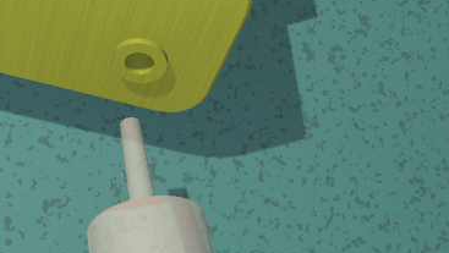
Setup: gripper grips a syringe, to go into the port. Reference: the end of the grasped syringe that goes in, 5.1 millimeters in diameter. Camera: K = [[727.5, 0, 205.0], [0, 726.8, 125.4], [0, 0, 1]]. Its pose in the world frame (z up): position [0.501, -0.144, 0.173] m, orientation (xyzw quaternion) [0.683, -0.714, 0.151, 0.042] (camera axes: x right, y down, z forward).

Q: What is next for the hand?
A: Swing the syringe's rear end 13° left and 5° towards the camera, pivoting on its leading end. Shift the syringe 8.9 mm towards the camera. Then guide it straight in.

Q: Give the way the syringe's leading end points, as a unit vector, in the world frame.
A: [0.89, 0.01, -0.46]

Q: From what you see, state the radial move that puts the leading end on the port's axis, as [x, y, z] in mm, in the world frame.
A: [4.6, -0.1, 7.6]
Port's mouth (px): [139, 63]
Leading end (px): [129, 123]
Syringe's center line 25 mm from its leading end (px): [147, 231]
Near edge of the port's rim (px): [140, 52]
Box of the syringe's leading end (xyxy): [120, 117, 139, 129]
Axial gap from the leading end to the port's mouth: 8.6 mm
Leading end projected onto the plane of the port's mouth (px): [133, 93]
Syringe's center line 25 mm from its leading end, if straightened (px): [117, 225]
